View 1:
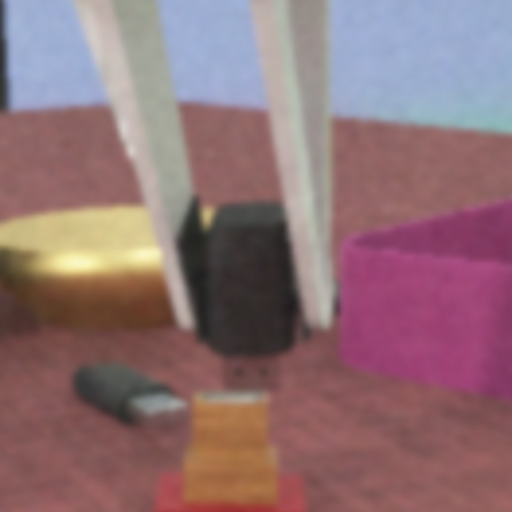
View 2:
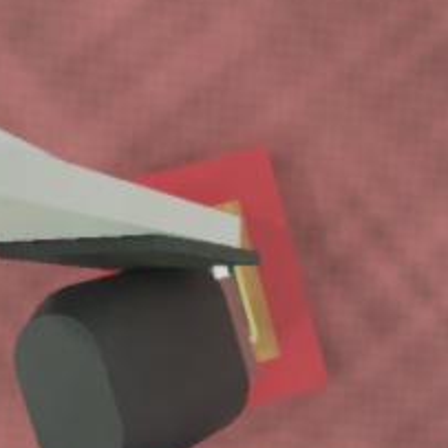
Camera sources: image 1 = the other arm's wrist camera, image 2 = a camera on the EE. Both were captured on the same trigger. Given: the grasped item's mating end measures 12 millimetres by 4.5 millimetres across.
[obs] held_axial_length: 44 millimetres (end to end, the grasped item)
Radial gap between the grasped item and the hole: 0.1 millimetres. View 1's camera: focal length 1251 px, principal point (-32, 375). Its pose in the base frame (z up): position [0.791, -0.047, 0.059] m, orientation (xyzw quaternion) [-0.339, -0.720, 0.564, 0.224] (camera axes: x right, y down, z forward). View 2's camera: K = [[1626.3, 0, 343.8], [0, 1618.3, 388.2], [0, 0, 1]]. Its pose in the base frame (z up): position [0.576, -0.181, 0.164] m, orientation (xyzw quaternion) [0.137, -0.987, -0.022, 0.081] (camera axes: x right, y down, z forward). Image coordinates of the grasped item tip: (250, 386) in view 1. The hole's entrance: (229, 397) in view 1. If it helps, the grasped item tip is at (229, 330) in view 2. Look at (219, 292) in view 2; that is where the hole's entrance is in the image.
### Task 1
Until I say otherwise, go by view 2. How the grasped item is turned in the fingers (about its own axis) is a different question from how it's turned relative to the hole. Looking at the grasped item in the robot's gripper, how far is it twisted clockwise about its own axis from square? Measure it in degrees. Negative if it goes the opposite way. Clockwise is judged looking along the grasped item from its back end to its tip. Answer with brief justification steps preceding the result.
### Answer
Across its tip, its midline runs from (214, 278) to (243, 380)
Square in the fingers, that would run from (225, 277) to (232, 382)
So it's rolled about 13° counterclockwise
So: -13
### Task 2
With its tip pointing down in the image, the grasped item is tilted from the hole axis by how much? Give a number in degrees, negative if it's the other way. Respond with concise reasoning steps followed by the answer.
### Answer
Tip at (229, 330)
30 mm back along its center line: (129, 371)
If it were straight, that would be at (255, 339)
The difference has a component of 32.5 px down in the image
At about 10.49 px/mm, that's 32.5 / 10.49 = 3.1 mm
Its back end leans asin(3.1 / 30) = 6° that way, so its tip points up in the image
So: -6
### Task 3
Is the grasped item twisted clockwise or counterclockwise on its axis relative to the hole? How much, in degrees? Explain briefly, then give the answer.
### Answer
Across its tip, its midline runs from (214, 278) to (243, 380)
Matched to the hole, that would run from (215, 278) to (242, 381)
So it's rolled about 1° counterclockwise
So: 1° counterclockwise
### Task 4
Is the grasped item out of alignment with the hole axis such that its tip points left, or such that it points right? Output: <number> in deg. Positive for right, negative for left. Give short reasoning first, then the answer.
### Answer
Tip at (229, 330)
30 mm back along its center line: (129, 371)
If it were straight, that would be at (255, 339)
The difference has a component of 124.8 px left
At about 10.58 px/mm, that's 124.8 / 10.58 = 11.8 mm
Its back end leans asin(11.8 / 30) = 23° that way, so its tip points right
So: 23
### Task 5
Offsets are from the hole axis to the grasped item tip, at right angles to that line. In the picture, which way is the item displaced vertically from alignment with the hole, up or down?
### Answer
Down
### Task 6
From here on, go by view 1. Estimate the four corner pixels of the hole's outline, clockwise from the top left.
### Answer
(201, 394), (258, 394), (258, 400), (201, 400)
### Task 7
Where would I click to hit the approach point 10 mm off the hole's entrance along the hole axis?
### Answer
(229, 352)
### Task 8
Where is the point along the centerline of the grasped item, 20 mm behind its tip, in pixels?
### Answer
(250, 312)
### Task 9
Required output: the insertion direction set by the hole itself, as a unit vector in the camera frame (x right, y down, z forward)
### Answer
[0.06, 0.96, 0.26]
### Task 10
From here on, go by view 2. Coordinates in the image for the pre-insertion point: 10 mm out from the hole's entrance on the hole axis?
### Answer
(226, 292)
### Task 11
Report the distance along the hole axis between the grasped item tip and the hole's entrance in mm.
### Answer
2.6 mm
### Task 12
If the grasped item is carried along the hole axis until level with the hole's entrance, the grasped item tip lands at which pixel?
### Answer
(227, 329)
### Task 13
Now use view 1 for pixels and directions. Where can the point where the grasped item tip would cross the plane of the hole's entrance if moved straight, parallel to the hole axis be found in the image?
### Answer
(250, 397)
